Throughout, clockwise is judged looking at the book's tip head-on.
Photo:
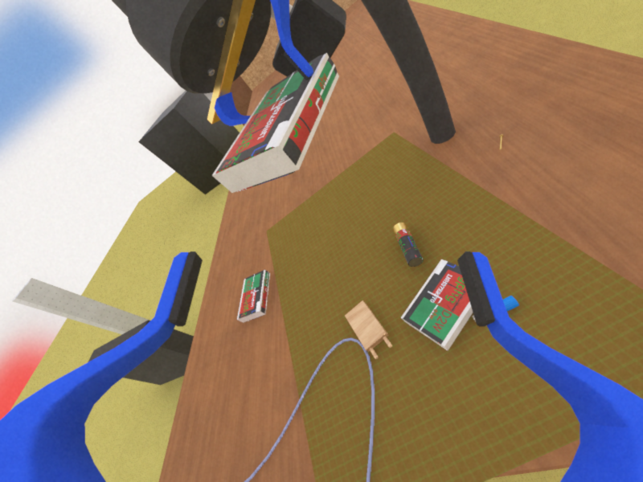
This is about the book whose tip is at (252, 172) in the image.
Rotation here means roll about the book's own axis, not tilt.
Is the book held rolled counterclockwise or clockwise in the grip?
Clockwise
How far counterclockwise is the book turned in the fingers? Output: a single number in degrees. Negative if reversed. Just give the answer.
-25
